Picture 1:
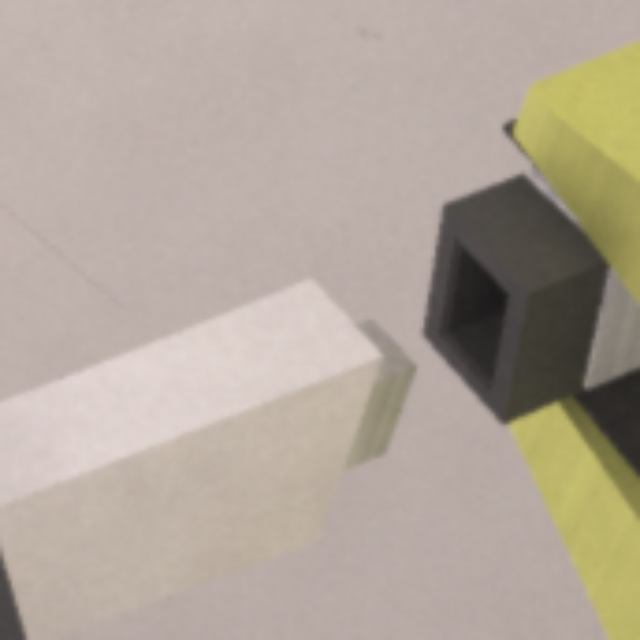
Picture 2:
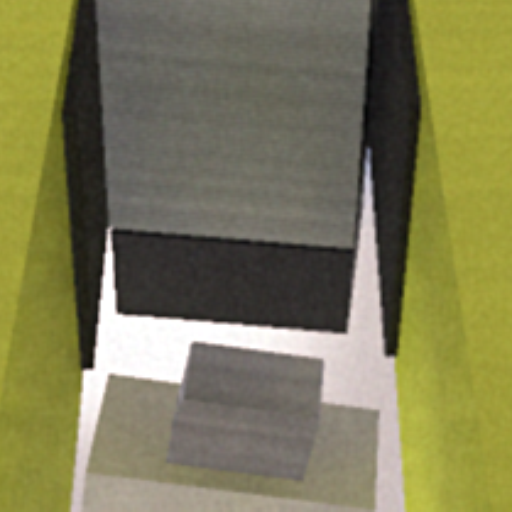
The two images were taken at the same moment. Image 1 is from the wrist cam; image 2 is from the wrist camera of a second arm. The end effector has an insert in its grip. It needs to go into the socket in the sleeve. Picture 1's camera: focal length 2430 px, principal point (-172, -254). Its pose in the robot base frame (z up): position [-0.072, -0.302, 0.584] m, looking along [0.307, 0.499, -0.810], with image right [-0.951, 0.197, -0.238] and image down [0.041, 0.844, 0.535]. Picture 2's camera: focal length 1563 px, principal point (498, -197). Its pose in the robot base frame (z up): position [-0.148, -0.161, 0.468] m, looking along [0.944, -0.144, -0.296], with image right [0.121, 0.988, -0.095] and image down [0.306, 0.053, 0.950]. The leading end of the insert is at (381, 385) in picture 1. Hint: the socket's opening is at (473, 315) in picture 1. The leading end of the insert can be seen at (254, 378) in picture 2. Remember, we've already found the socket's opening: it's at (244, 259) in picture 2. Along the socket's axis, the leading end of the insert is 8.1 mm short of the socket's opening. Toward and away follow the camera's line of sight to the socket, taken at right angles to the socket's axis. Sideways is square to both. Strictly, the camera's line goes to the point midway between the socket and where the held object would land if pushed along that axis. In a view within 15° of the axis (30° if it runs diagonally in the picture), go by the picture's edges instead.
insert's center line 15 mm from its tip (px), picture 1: (191, 459)
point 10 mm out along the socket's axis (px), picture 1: (342, 368)
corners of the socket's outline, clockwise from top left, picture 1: (457, 245), (504, 294), (488, 384), (442, 334)
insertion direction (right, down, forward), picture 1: [0.91, -0.26, 0.34]
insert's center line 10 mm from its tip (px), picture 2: (226, 489)
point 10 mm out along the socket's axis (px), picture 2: (243, 373)
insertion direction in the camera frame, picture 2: [0.10, -0.82, -0.56]
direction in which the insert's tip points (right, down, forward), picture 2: [0.24, -0.84, -0.48]
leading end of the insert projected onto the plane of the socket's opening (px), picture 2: (256, 284)
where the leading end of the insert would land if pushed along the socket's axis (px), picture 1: (486, 341)
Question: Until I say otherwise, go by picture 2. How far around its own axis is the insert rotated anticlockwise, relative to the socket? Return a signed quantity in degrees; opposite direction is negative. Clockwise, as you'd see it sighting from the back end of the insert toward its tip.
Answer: -3
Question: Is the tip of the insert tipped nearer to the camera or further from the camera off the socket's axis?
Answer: further
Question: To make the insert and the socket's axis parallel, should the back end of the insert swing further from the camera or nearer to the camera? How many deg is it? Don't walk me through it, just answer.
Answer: 3° further
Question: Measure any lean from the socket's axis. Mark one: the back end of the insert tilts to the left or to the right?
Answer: left
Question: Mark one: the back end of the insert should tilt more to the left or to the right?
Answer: right
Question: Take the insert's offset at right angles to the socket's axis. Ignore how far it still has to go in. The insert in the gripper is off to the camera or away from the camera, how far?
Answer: To the camera, 1.7 mm.
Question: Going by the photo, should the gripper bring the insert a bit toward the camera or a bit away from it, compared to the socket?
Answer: A bit away from the camera, 1.7 mm.
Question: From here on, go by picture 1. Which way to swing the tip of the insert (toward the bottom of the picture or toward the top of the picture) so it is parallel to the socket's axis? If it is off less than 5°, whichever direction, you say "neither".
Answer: neither
